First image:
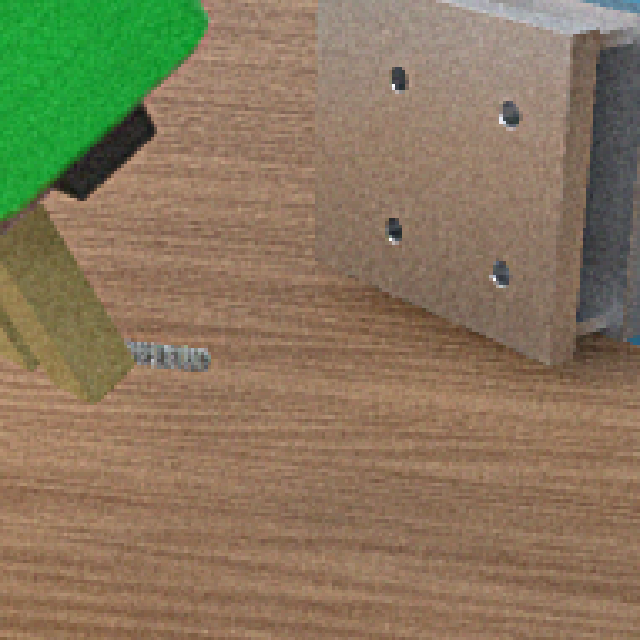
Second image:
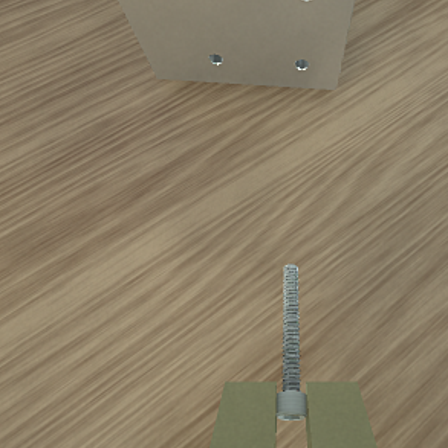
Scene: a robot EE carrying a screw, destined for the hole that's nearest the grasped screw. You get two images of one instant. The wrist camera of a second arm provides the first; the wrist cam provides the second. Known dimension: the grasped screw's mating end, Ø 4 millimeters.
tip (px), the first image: (203, 361)
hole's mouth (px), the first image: (500, 274)
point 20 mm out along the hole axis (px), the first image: (420, 297)
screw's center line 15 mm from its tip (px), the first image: (135, 353)
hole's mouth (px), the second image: (301, 64)
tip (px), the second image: (290, 267)
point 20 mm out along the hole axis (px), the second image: (298, 112)
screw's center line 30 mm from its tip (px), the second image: (291, 407)
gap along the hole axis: 69.0 mm
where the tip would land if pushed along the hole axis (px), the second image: (304, 63)
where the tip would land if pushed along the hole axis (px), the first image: (503, 272)
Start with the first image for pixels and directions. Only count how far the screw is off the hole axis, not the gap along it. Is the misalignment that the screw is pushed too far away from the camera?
No
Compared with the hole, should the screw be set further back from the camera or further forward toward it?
Further back
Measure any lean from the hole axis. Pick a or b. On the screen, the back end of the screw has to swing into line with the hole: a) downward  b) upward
a
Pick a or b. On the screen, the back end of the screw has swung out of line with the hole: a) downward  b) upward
b
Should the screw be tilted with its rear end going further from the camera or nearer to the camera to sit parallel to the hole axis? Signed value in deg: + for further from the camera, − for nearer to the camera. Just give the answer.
14
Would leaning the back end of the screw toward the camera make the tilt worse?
Yes
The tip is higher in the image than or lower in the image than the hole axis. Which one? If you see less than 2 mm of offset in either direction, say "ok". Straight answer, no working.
ok
